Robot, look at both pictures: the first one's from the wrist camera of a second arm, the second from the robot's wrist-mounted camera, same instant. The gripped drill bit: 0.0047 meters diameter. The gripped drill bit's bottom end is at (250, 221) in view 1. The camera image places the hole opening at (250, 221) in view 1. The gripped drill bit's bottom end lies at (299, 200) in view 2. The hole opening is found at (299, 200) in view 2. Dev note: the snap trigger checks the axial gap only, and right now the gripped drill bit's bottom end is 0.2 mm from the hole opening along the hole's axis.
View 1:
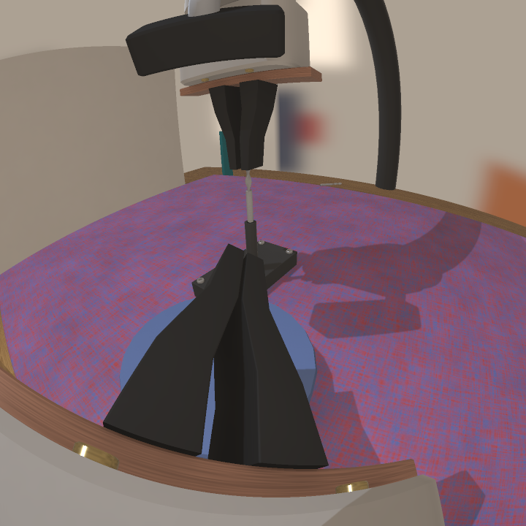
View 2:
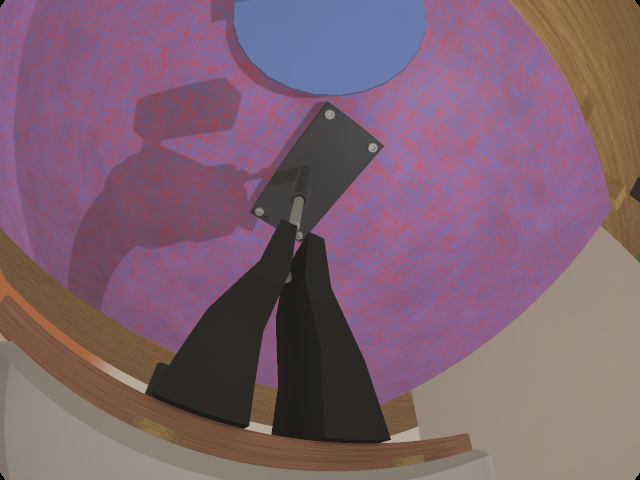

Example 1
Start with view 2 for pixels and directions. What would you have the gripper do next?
It's lined up and straight, so slide it straight in.
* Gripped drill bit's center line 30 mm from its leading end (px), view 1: (248, 183)
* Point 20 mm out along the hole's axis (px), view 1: (248, 197)
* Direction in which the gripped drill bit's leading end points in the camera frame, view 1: [0.03, 0.85, 0.53]
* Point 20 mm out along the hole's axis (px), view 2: (295, 220)
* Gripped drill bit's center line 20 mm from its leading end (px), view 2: (295, 220)
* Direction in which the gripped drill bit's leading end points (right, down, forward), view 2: [0.01, -0.56, 0.83]
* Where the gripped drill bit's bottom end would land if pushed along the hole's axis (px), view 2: (299, 200)
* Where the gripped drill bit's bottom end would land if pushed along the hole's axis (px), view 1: (250, 221)

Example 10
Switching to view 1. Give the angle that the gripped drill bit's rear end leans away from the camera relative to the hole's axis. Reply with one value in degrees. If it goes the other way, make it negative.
0
